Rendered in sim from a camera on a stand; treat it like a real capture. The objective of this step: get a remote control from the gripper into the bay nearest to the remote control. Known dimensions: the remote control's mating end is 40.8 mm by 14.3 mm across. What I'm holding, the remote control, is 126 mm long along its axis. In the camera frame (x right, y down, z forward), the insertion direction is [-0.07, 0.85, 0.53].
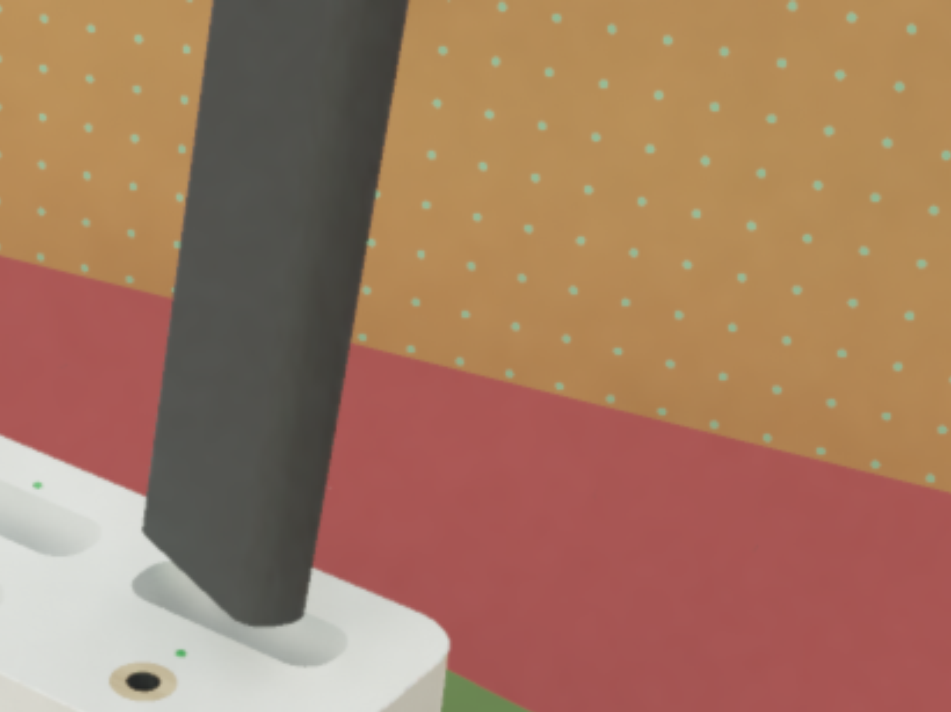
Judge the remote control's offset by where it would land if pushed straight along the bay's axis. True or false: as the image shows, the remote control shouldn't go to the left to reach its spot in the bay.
True
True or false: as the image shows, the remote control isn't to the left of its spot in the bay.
False
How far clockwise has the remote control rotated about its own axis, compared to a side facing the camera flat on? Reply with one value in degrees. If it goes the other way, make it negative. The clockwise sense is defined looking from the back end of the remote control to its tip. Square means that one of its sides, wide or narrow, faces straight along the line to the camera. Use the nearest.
-33
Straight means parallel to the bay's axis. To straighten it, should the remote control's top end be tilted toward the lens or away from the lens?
Toward the lens, 6 degrees.
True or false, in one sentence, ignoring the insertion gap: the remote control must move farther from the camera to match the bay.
True, it must move farther from the camera.
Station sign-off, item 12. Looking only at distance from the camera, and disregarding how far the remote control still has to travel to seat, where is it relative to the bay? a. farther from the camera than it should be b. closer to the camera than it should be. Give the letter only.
b
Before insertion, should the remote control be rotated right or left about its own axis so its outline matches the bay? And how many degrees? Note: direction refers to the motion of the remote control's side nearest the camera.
right, 25°
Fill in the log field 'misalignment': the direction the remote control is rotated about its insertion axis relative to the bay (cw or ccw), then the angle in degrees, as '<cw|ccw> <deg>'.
cw 25
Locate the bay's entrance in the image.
(238, 612)
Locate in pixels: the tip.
(220, 572)
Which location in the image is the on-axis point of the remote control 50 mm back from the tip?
(261, 302)
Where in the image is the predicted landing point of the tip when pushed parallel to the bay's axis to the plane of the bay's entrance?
(218, 615)
